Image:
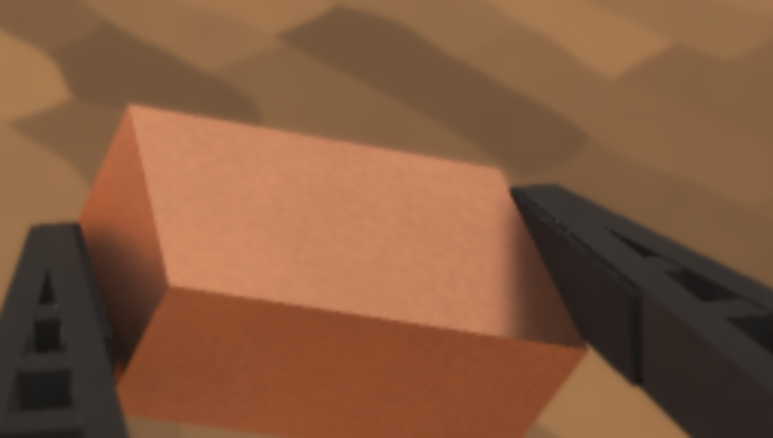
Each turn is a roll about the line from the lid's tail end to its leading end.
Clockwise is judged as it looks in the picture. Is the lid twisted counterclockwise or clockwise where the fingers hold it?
Clockwise
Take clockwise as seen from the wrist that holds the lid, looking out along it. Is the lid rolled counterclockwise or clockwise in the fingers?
Clockwise
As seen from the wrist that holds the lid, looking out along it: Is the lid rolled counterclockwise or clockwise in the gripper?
Clockwise
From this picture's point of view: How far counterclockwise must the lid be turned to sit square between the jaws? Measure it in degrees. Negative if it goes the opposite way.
19
